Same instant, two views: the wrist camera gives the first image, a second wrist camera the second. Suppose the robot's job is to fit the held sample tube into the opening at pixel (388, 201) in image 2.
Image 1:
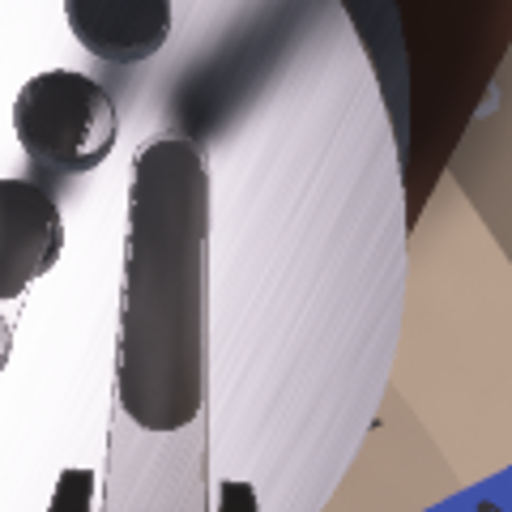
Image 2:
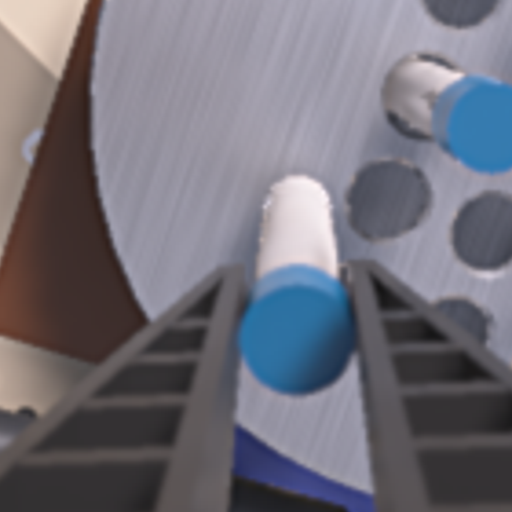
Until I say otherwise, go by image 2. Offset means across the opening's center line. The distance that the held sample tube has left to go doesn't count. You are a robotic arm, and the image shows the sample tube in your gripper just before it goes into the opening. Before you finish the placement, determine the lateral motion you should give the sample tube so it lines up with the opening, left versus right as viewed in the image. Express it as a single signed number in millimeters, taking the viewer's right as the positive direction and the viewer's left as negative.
+14.6 mm

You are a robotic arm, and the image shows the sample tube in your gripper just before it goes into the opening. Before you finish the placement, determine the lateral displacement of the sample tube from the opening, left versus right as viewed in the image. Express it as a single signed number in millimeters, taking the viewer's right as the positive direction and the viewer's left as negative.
-14.6 mm

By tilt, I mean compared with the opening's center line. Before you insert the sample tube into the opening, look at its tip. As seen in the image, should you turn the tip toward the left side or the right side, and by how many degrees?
The left side, 7.9 degrees
